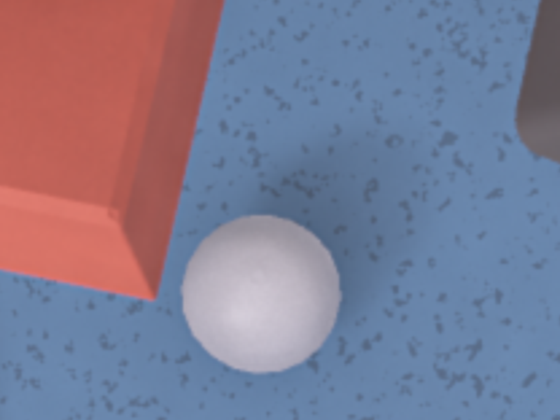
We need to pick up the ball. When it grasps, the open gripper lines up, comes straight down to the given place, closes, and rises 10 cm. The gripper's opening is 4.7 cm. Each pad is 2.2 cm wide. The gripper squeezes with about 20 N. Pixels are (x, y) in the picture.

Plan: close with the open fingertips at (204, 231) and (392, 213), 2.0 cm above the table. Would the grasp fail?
Yes
